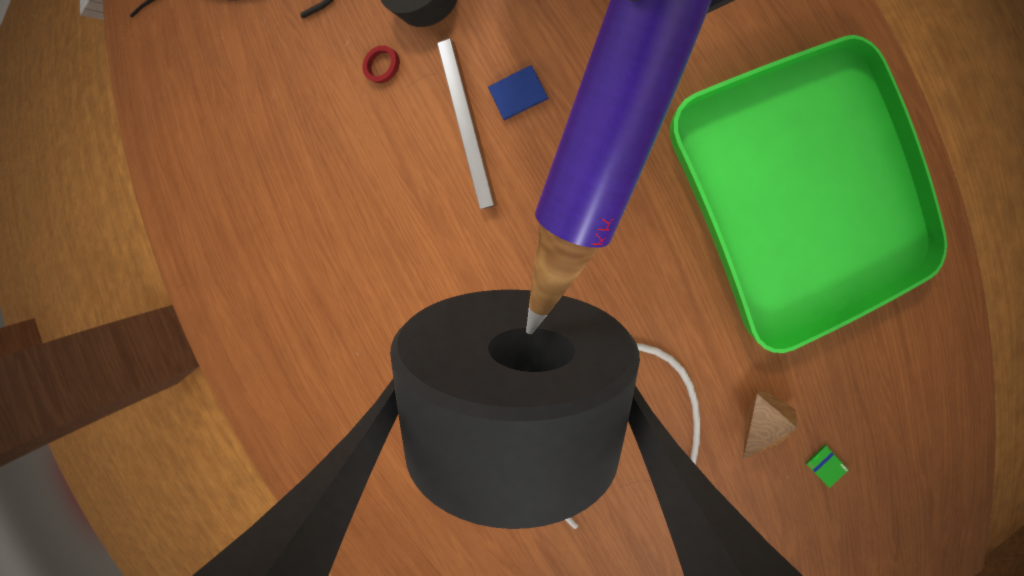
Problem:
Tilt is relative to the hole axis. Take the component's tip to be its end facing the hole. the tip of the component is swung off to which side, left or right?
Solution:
left
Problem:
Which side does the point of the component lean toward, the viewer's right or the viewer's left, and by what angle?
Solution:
The viewer's left, 16°
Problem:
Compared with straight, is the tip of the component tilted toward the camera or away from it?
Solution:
The tip is tilted 12° away from the camera.
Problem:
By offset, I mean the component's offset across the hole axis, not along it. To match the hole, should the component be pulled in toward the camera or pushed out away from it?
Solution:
Pulled in
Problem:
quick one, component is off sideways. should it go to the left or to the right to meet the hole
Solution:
to the right
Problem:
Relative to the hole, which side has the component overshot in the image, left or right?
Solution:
Left
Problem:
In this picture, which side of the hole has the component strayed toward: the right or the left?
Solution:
It has strayed toward the left.
